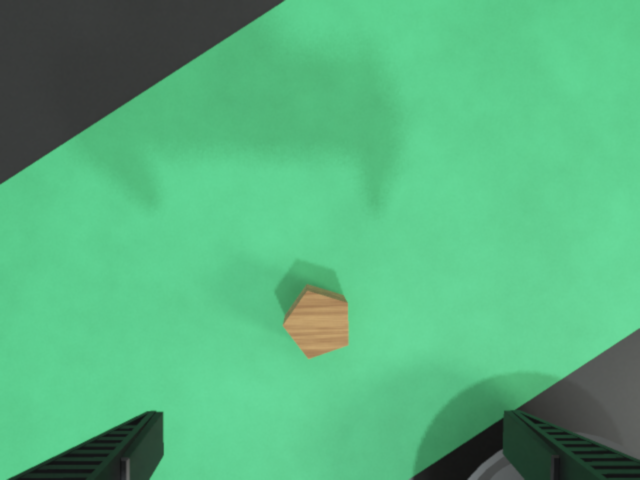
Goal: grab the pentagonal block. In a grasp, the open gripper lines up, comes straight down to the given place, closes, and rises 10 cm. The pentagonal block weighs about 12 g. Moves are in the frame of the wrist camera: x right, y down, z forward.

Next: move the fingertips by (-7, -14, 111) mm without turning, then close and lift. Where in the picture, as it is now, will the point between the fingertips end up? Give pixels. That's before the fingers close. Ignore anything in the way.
(315, 321)

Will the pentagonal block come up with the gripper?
Yes.

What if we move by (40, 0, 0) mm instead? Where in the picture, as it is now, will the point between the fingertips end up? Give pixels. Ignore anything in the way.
(470, 432)

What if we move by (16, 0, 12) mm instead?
(382, 416)

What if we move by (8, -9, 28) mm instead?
(354, 375)
